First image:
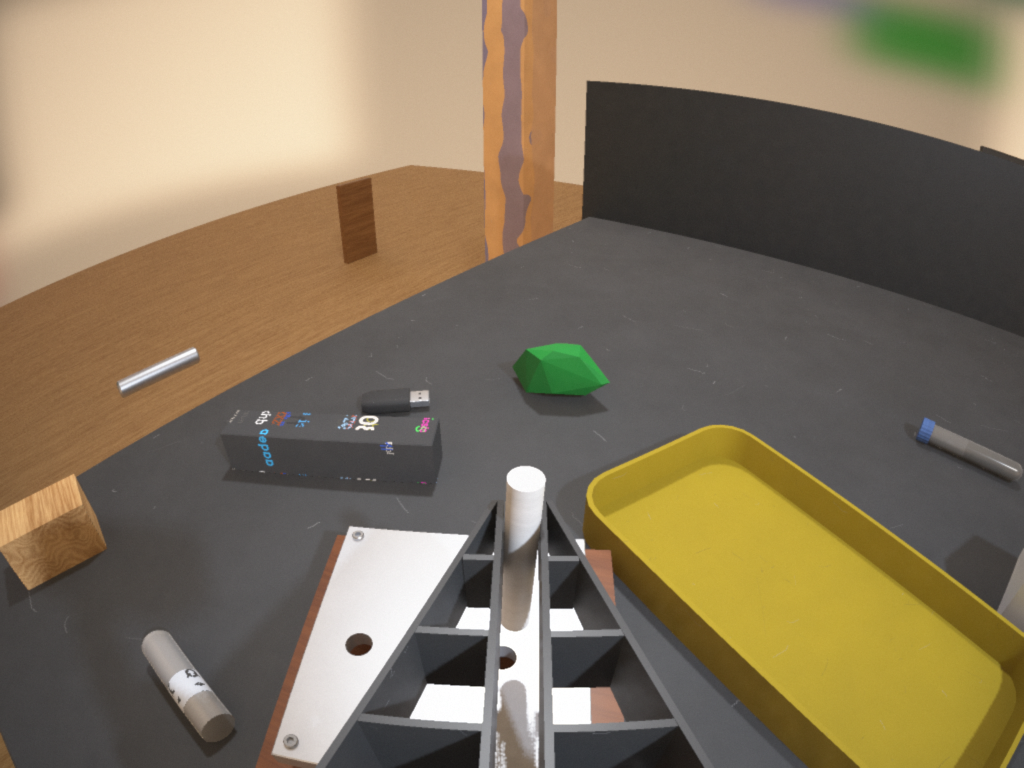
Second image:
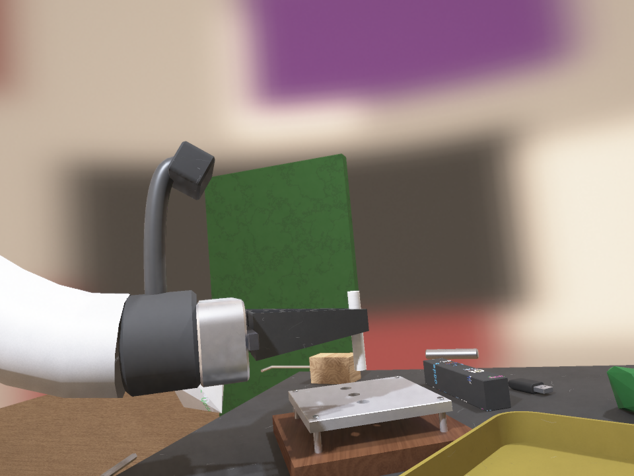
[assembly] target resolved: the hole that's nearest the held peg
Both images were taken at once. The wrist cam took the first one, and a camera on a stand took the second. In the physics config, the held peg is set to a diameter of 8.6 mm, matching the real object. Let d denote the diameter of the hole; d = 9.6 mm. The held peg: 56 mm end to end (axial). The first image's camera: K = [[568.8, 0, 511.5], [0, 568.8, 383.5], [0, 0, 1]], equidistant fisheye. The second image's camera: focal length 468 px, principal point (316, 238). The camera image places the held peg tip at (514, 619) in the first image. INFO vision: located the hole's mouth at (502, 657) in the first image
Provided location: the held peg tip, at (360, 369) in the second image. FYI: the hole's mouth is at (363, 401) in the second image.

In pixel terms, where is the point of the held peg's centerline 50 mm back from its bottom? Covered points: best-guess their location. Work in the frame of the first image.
(524, 498)
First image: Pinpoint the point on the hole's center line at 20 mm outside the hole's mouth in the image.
(501, 624)
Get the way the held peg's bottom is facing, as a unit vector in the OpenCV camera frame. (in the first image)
[-0.04, 0.84, 0.53]
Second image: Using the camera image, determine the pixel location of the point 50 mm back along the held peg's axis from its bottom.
(354, 300)
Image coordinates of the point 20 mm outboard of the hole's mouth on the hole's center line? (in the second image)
(360, 373)
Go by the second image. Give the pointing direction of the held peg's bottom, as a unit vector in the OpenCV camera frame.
[0.09, 0.99, -0.05]
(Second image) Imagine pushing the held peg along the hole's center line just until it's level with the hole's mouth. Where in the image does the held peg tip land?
(363, 403)
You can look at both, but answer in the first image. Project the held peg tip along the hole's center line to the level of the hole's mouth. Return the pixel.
(514, 660)
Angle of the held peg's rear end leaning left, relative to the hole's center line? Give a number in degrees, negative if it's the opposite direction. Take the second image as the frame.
0
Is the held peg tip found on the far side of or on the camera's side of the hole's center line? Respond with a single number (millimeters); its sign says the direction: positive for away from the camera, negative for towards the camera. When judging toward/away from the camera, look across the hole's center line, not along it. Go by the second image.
-4.1
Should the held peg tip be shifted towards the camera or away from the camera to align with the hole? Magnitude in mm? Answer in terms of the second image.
Away, 4.1 mm
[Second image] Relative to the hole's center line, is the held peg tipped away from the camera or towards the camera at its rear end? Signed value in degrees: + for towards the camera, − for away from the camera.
3
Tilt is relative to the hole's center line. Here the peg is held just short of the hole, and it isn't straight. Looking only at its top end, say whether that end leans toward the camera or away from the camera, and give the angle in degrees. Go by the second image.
Toward the camera, 3°
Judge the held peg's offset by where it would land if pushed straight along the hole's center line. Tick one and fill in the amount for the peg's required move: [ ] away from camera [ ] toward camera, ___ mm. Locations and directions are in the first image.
Away from camera, 1.2 mm
